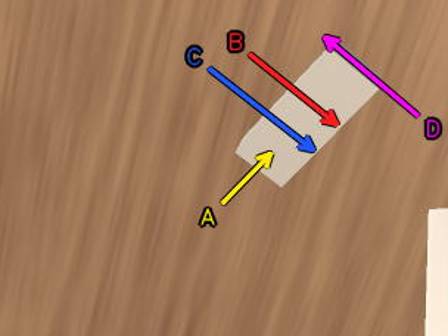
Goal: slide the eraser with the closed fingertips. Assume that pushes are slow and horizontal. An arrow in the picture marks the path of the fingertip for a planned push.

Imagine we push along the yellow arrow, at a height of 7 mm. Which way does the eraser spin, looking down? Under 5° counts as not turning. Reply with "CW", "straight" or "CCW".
straight
